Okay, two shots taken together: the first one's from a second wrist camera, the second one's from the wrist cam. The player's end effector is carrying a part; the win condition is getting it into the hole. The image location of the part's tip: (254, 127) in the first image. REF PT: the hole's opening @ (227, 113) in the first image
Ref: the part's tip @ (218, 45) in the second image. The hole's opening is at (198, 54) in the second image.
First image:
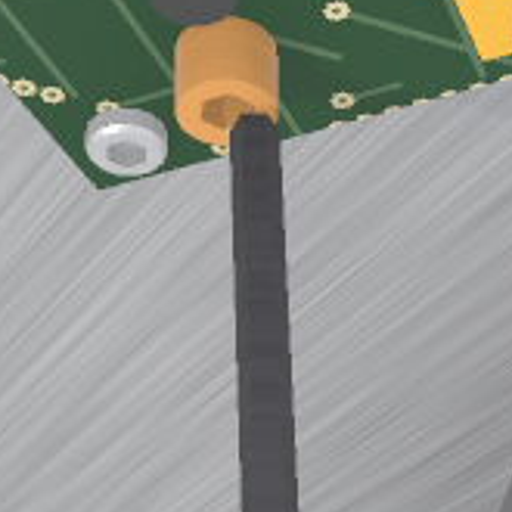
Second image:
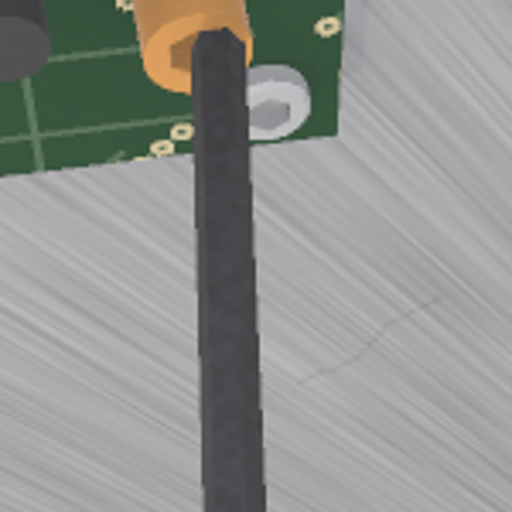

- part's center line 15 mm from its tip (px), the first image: (261, 291)
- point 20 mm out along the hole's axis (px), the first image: (230, 362)
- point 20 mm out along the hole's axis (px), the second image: (249, 308)
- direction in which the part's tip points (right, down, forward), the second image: [-0.06, -0.89, 0.46]
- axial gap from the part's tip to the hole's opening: 0.9 mm
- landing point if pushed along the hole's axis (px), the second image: (215, 34)
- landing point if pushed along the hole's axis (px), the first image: (254, 117)

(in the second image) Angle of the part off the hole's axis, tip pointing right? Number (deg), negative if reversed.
7

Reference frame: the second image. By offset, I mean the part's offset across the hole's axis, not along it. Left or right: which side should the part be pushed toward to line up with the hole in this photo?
left

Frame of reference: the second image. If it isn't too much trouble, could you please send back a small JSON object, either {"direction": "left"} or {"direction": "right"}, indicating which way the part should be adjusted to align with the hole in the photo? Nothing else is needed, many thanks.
{"direction": "left"}

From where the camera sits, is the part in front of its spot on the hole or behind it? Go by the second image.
in front

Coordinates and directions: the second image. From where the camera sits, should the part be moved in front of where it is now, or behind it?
behind

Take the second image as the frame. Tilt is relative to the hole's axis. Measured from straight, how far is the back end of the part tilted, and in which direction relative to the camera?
5°, toward the camera

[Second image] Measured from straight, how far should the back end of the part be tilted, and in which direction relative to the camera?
5°, away from the camera

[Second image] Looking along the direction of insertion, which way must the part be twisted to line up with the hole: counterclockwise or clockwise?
counterclockwise
